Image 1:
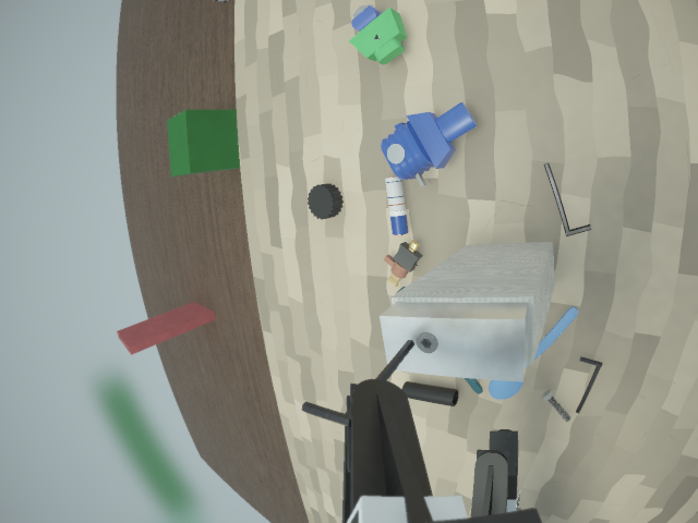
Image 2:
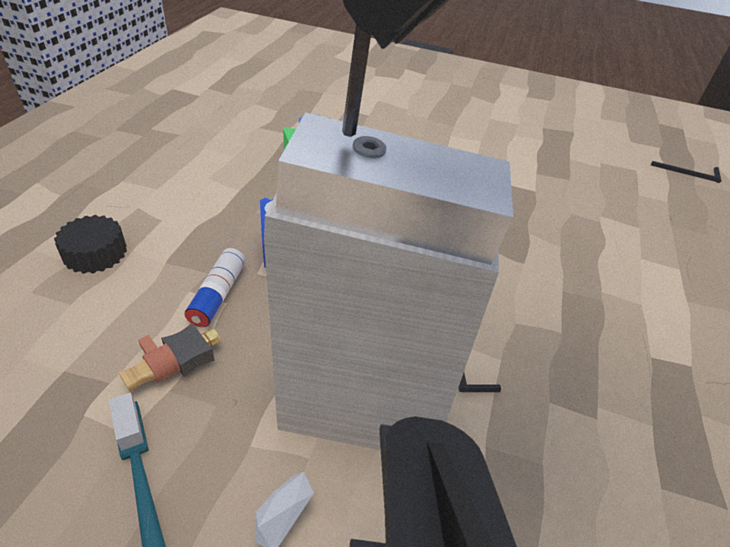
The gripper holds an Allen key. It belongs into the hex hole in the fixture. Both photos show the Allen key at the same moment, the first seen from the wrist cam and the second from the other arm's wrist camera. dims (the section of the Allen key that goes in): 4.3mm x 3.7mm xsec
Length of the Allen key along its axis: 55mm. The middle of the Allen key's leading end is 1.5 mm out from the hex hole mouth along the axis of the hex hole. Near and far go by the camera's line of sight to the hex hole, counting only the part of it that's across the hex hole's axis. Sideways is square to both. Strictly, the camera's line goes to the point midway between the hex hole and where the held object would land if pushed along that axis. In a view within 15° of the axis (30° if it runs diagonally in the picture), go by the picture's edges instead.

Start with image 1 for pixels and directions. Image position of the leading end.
(410, 343)
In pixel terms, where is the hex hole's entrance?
(426, 343)
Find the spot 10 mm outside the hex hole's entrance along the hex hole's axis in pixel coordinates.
(417, 354)
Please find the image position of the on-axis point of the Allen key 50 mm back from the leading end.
(350, 415)
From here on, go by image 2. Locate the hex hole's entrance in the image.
(370, 144)
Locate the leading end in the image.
(348, 133)
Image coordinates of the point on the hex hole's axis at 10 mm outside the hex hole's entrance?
(376, 113)
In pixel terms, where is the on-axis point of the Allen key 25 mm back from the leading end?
(360, 50)
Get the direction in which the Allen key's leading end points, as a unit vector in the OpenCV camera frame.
[-0.14, 0.66, 0.74]
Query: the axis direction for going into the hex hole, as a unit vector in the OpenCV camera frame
[-0.17, 0.70, 0.69]
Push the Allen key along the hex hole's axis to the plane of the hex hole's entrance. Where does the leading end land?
(348, 138)
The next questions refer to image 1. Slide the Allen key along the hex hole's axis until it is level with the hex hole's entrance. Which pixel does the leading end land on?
(412, 341)
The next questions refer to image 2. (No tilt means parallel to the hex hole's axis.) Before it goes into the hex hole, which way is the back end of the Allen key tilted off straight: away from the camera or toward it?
The back end is tilted 4° toward the camera.
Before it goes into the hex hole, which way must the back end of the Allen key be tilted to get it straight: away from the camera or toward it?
The back end must be tilted 4° away from the camera.
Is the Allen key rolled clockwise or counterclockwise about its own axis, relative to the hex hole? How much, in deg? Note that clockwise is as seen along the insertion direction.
Unclear from this view: somewhere between 23° clockwise and 7° counterclockwise. I'd look again from closer, or from another side.
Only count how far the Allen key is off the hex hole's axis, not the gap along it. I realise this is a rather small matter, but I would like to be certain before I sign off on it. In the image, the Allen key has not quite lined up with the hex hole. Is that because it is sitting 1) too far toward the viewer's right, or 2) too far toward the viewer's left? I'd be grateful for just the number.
2
